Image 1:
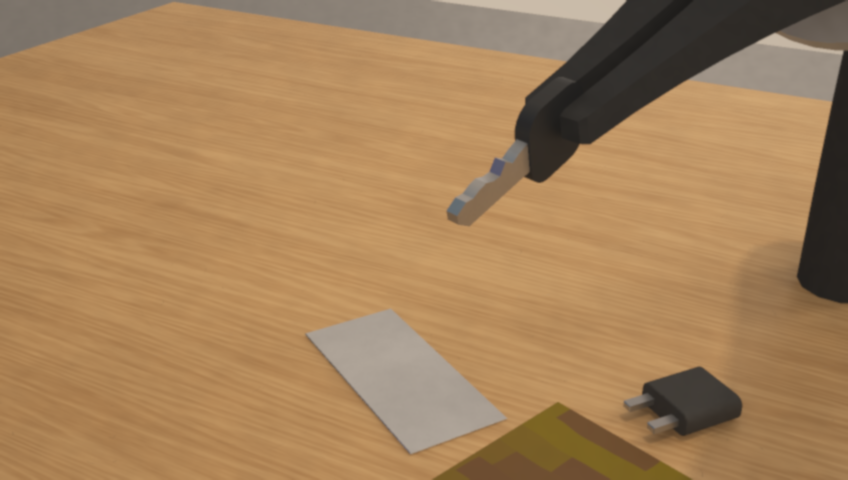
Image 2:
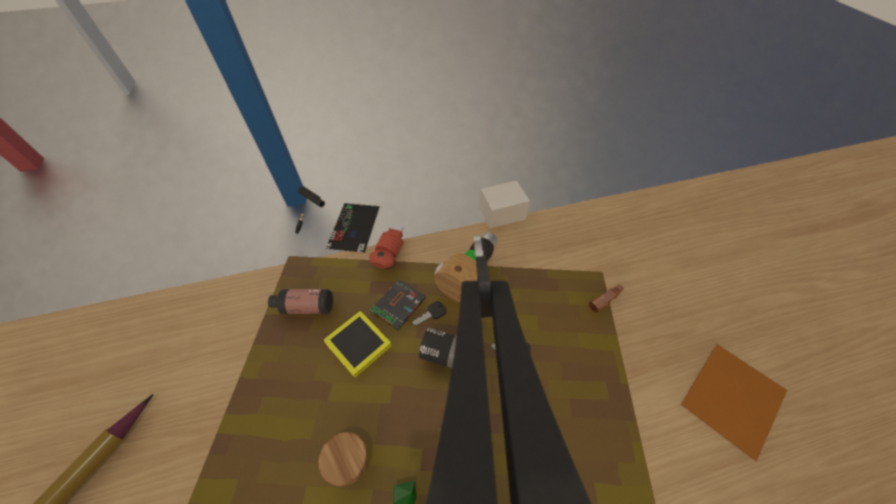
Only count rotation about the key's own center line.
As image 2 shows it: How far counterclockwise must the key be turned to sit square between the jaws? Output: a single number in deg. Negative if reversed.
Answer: -5.4

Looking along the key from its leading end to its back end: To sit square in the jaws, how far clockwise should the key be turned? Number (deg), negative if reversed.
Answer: -5.4
